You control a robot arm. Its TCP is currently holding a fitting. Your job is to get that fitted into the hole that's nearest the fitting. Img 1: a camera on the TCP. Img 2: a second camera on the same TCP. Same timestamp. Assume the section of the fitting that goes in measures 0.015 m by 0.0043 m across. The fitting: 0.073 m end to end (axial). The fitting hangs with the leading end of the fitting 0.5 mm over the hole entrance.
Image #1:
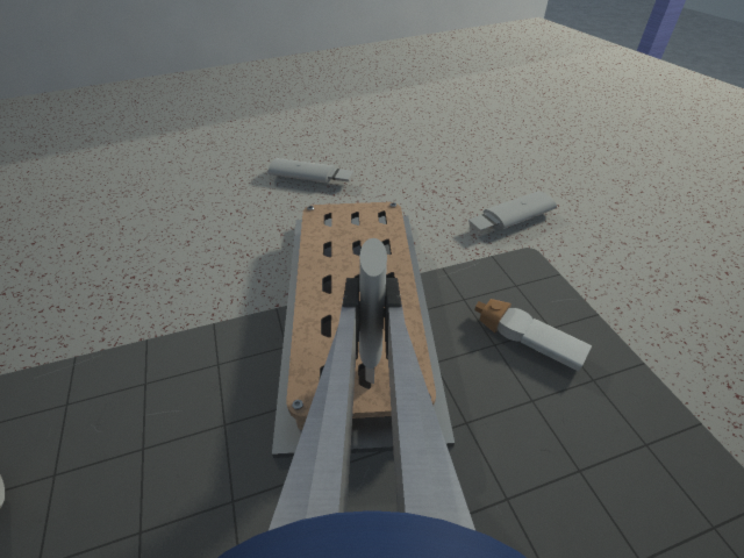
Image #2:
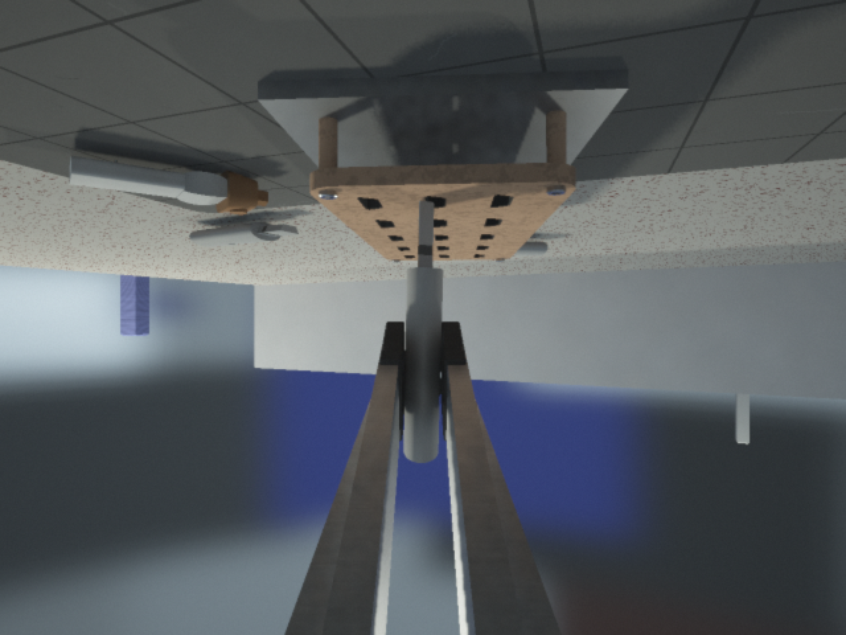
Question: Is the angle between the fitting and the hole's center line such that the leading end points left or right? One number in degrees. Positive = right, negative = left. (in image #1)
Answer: -2
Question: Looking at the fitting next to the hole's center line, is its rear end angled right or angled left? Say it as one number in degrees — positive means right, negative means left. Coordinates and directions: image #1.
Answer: +2
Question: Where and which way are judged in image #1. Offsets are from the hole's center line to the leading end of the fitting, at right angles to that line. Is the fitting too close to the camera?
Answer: No.
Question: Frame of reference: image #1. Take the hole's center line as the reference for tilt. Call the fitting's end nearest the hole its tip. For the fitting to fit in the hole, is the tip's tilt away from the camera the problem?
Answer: No
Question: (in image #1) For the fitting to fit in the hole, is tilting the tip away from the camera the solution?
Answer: Yes
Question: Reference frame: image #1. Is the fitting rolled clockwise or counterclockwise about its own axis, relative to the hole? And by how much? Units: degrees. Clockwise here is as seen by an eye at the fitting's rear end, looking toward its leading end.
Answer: 4° clockwise
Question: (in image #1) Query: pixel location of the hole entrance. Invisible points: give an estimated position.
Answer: [364, 374]
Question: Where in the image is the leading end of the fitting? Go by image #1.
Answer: [369, 371]
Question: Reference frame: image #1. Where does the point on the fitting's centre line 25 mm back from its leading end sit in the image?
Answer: [370, 338]
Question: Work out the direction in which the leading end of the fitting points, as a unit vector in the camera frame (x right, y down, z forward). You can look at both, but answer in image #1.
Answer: [-0.02, 0.75, 0.66]
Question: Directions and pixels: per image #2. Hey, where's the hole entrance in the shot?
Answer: [436, 202]
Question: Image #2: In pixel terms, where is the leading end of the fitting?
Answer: [426, 205]
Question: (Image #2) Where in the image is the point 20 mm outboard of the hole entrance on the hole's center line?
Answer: [436, 271]
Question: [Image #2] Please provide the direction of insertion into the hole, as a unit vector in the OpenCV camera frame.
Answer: [0.00, -1.00, 0.00]
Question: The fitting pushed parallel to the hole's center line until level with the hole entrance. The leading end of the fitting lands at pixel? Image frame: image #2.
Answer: [426, 203]
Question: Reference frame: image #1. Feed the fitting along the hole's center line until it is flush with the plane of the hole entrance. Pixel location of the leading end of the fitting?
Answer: [369, 372]
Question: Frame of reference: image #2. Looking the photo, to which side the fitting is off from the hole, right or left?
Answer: Left
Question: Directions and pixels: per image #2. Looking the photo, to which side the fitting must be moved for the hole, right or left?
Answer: Right
